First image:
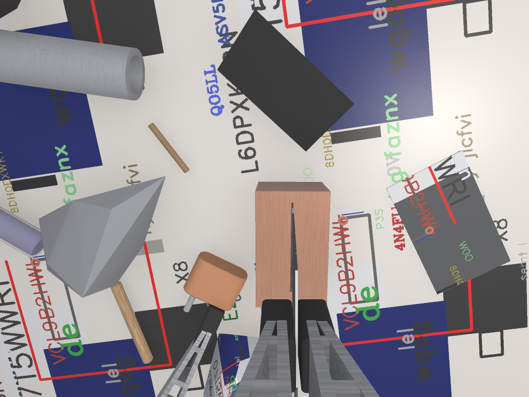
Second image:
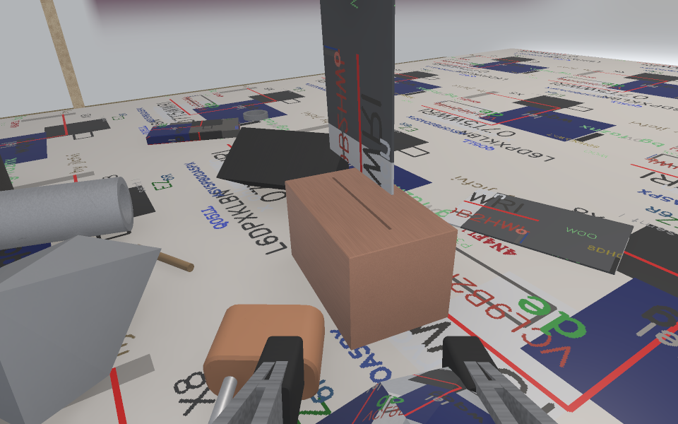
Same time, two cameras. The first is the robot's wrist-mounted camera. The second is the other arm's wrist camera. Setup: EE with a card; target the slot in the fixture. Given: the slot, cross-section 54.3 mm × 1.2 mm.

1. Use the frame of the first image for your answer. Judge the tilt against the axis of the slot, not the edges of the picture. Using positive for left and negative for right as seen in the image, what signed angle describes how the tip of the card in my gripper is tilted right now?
-2°

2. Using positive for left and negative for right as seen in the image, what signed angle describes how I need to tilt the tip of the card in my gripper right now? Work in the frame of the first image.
2°

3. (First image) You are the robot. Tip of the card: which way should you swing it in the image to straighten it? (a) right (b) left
b
